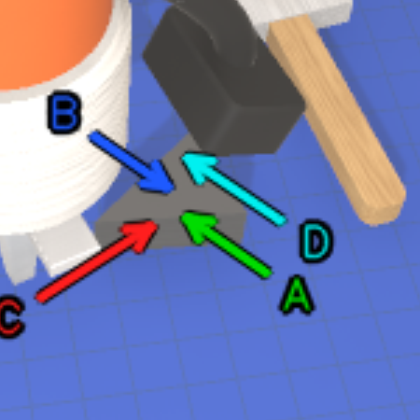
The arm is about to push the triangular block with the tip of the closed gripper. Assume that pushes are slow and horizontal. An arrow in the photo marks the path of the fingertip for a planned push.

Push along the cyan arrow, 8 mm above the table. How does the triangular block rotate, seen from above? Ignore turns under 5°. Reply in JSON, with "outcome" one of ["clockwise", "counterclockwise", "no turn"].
{"outcome": "counterclockwise"}
